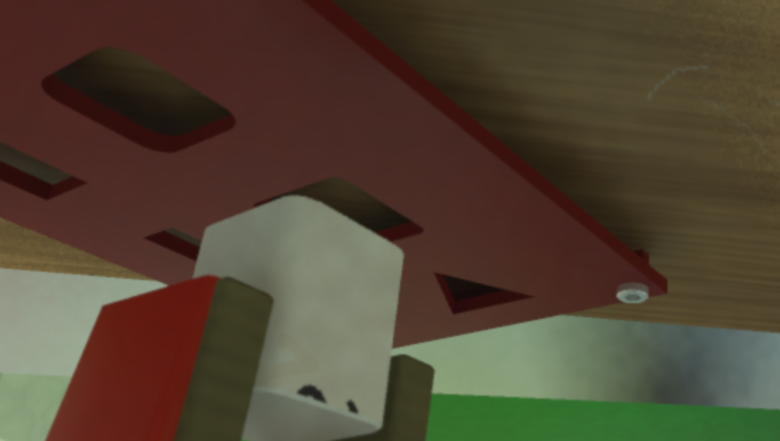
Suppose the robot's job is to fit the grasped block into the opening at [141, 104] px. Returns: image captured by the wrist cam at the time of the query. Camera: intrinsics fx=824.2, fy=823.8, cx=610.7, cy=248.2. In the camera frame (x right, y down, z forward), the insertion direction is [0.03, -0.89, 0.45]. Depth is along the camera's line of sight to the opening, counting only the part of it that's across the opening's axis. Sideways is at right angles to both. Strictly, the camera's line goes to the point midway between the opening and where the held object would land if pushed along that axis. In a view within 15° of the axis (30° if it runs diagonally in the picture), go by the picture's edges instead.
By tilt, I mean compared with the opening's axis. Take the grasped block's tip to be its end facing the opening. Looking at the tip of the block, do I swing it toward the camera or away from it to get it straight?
Toward
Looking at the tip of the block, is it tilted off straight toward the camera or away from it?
Away
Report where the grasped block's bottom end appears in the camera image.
(307, 242)
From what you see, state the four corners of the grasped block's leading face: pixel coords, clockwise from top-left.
(198, 229), (300, 190), (410, 253), (313, 283)
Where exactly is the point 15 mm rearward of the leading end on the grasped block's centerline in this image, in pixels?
(287, 348)
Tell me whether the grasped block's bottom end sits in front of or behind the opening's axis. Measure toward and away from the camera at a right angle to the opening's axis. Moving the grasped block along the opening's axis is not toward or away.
In front
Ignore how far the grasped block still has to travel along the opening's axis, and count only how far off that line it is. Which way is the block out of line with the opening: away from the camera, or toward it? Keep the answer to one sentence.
It is out of line toward the camera.
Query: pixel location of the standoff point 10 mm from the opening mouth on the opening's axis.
(121, 161)
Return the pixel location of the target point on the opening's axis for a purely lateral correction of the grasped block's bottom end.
(92, 244)
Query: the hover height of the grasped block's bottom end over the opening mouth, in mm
23.2 mm
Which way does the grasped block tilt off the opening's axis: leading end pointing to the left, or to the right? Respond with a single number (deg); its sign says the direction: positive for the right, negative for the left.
-1
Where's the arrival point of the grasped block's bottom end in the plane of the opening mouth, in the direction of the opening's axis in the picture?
(338, 99)
